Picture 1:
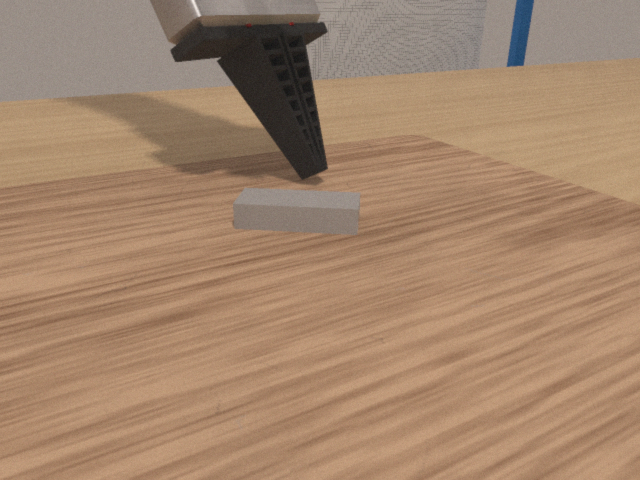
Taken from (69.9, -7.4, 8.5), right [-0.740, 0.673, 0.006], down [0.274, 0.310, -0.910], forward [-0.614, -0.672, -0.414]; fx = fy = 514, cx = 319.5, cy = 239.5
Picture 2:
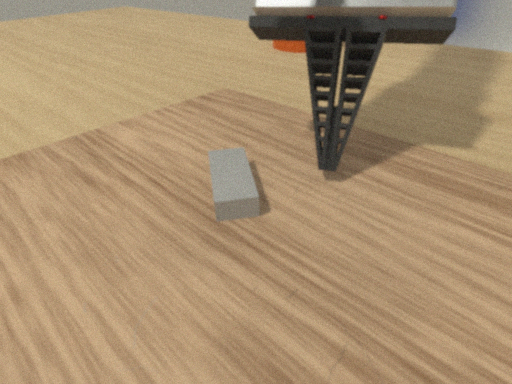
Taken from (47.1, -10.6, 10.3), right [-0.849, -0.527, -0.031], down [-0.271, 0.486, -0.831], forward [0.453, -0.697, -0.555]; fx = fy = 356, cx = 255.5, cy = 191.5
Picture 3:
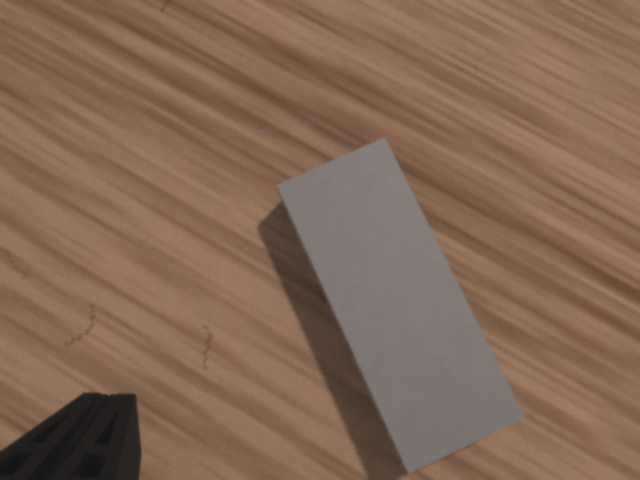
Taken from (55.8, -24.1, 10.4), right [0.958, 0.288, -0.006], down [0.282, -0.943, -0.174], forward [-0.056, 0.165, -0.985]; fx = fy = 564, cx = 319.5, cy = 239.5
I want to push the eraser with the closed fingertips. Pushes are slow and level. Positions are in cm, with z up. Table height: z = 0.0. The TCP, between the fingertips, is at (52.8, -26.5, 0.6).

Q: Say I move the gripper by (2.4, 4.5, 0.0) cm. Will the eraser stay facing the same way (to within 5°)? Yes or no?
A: No
